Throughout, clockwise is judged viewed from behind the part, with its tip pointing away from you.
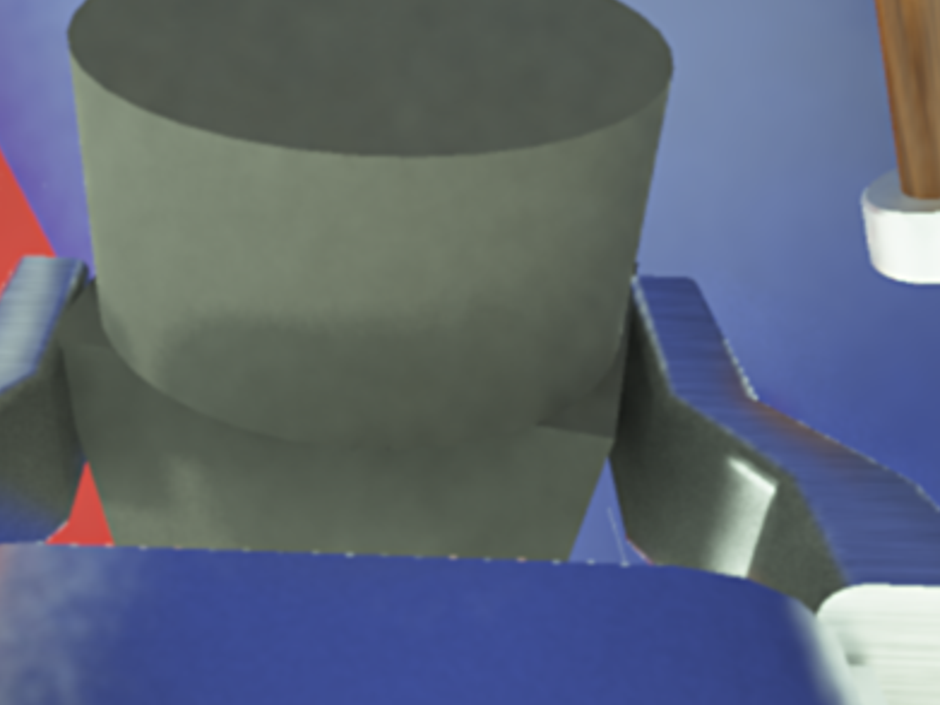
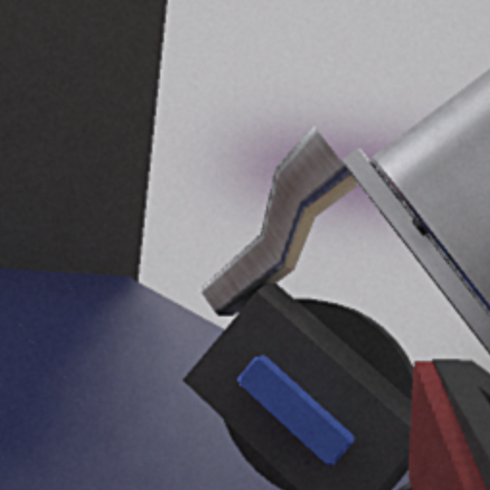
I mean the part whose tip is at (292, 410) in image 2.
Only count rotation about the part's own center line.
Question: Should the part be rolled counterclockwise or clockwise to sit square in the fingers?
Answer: Counterclockwise

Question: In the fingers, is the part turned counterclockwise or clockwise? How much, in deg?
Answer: Clockwise, 13°
